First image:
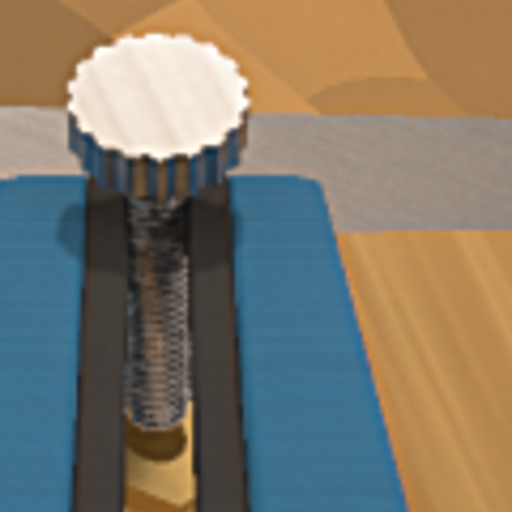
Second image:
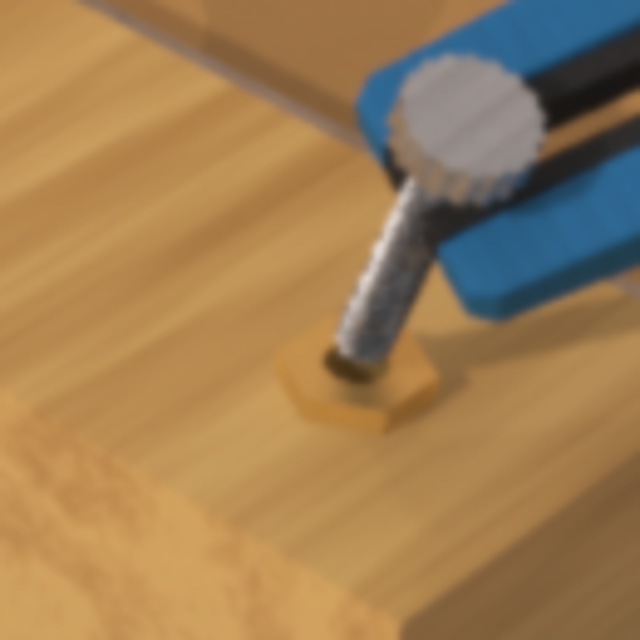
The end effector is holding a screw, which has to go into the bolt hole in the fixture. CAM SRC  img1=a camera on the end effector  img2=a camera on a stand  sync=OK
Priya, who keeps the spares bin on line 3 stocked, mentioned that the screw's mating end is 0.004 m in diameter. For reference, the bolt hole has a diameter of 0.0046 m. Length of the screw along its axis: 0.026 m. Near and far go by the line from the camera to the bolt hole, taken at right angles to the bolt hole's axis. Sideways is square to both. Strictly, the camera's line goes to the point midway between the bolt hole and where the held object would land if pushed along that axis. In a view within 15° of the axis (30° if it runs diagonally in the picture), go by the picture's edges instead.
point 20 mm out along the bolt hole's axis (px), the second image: (381, 113)
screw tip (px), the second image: (363, 340)
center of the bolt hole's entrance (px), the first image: (151, 431)
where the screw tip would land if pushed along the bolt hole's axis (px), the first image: (143, 428)

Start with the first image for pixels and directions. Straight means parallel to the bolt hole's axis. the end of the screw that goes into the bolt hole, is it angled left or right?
right
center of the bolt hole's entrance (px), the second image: (357, 362)
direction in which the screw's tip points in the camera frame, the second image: [-0.23, 0.65, 0.72]

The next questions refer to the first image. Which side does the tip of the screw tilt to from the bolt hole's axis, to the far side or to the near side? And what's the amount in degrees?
9 degrees to the far side

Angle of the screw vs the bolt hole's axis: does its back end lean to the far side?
no
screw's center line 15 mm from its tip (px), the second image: (426, 211)
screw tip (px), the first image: (156, 407)
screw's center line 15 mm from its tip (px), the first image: (157, 233)
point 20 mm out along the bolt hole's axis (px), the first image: (285, 215)
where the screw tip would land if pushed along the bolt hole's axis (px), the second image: (360, 367)

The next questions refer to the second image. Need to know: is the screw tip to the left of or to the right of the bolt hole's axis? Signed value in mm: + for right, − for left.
0
